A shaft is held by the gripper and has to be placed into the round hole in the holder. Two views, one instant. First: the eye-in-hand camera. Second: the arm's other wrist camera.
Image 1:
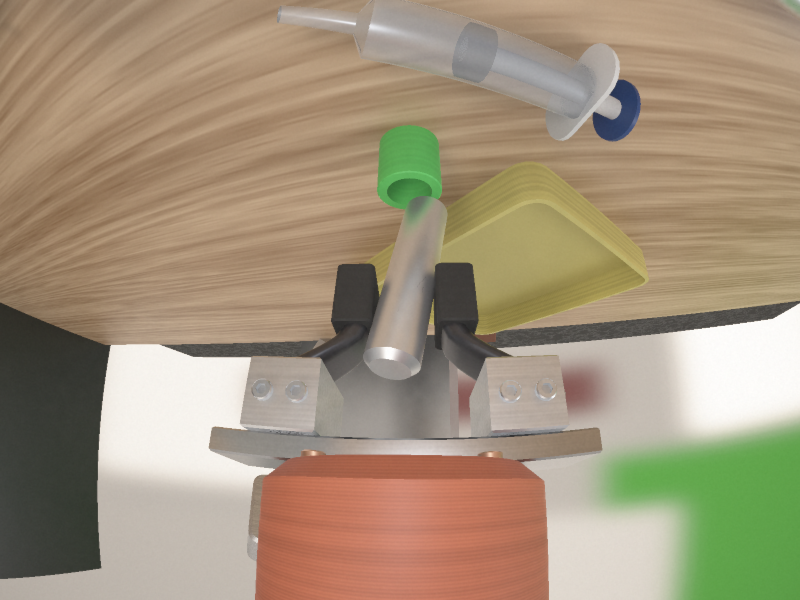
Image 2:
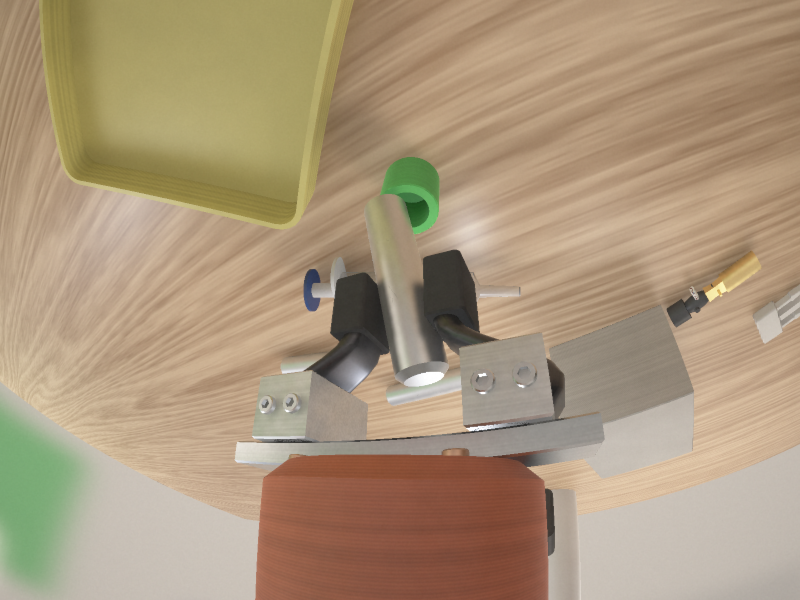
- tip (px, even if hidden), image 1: [427, 209]
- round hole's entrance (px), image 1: [409, 192]
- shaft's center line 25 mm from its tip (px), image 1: [415, 260]
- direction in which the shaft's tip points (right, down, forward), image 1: [0.19, -0.77, 0.61]
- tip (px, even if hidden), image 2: [384, 205]
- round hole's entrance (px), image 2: [407, 210]
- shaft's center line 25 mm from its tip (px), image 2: [397, 263]
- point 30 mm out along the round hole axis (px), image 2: [399, 267]
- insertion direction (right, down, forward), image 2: [0.10, -0.73, 0.68]
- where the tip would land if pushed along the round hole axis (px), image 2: [385, 201]
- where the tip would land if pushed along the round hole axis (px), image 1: [426, 202]
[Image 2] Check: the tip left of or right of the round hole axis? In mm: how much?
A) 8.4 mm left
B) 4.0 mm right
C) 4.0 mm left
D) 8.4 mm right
A
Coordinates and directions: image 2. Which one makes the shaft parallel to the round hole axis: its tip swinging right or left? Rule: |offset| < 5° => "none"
right
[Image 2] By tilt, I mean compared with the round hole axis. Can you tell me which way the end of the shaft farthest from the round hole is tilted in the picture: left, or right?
Right
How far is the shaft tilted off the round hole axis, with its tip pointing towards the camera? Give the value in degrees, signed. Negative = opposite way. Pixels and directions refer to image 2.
+10.1
